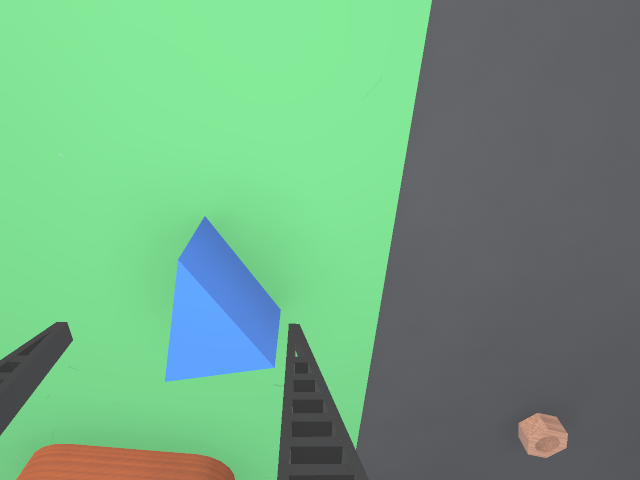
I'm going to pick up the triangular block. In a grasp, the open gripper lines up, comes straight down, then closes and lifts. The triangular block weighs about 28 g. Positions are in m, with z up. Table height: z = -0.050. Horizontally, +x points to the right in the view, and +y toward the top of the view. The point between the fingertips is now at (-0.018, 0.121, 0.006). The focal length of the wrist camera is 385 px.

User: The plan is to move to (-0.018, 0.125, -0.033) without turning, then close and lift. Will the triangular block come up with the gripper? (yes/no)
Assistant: yes

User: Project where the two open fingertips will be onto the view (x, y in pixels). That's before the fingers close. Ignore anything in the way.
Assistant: (131, 245) and (293, 247)

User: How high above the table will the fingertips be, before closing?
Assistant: 0.017 m
